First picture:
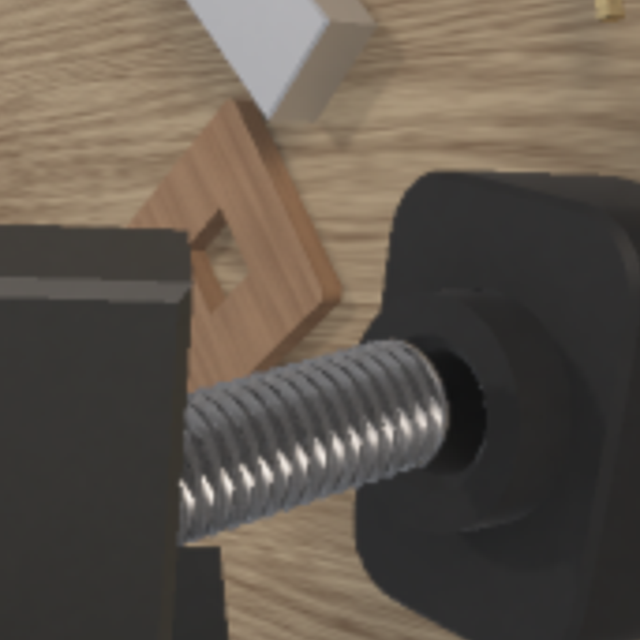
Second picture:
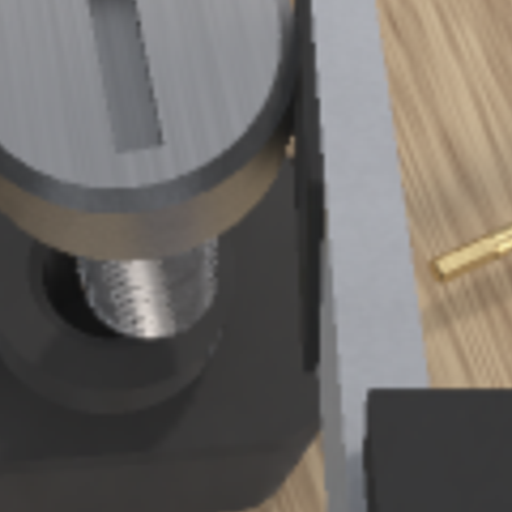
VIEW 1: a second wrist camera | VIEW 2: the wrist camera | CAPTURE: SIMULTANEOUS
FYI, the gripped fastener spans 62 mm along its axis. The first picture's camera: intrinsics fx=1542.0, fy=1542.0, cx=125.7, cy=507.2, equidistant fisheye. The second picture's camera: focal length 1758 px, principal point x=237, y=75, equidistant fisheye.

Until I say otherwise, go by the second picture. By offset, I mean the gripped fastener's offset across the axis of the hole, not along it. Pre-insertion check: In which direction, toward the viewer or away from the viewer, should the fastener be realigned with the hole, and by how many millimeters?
Away from the viewer, 3.2 mm
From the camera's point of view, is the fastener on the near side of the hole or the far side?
The near side.
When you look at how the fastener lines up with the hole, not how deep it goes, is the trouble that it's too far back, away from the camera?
No
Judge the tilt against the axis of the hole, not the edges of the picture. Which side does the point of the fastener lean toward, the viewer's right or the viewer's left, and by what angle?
The viewer's right, 7°
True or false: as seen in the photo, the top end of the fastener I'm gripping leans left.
True
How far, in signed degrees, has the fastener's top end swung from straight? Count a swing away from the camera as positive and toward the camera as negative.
-3°
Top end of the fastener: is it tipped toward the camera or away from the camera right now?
toward
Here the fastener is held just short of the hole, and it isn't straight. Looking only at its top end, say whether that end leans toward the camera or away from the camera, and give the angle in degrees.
Toward the camera, 3°
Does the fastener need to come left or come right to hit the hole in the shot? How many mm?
Left, 5.0 mm
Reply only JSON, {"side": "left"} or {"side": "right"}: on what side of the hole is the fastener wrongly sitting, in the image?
{"side": "right"}
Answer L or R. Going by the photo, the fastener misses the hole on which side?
R
